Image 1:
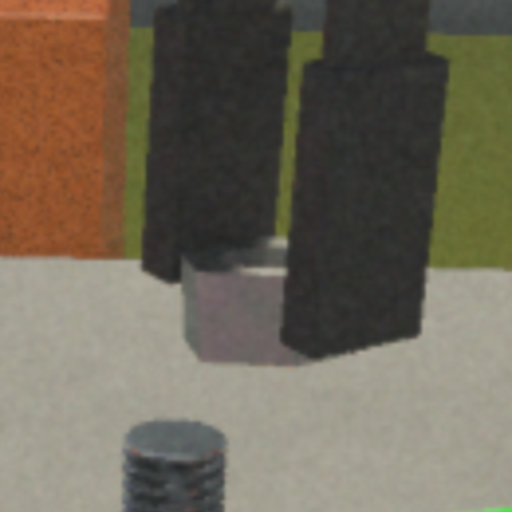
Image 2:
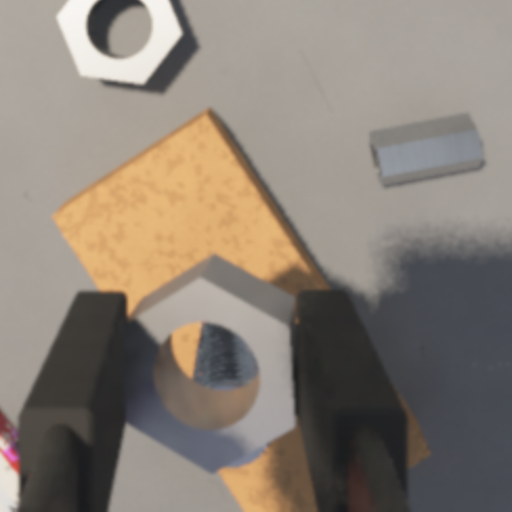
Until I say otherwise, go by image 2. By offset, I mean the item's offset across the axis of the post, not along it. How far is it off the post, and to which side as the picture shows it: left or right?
3 mm to the left

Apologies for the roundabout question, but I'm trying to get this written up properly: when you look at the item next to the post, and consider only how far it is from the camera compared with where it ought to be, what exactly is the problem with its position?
It's too close to the camera

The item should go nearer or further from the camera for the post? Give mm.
Further, 19 mm.

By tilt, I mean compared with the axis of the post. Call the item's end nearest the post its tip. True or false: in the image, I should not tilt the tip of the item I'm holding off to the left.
False
